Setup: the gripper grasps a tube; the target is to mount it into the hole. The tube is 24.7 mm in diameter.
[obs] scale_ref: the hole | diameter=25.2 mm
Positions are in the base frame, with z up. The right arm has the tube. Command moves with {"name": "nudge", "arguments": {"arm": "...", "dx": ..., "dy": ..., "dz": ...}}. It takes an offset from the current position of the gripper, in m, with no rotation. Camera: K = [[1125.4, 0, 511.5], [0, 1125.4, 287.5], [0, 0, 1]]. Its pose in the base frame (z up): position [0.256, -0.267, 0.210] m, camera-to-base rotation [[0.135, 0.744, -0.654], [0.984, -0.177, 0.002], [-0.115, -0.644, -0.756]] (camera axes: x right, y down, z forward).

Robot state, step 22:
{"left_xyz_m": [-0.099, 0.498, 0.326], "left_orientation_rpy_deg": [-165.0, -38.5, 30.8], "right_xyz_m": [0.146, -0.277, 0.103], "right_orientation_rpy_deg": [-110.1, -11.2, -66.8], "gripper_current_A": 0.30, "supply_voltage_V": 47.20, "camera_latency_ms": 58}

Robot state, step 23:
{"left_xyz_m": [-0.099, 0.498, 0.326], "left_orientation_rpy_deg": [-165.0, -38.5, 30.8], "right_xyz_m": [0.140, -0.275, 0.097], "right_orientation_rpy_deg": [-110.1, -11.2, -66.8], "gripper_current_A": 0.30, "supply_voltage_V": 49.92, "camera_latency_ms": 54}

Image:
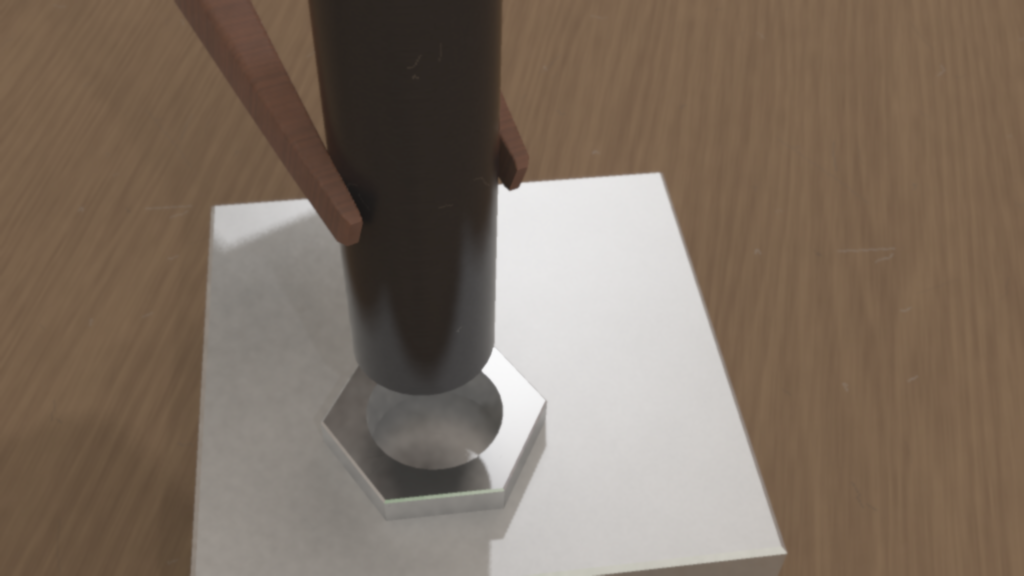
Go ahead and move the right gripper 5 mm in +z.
{"name": "nudge", "arguments": {"arm": "right", "dx": 0.000, "dy": 0.000, "dz": 0.005}}

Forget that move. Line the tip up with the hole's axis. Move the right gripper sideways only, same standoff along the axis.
{"name": "nudge", "arguments": {"arm": "right", "dx": 0.003, "dy": 0.001, "dz": 0.000}}

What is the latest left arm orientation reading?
[-165.0, -38.5, 30.8]
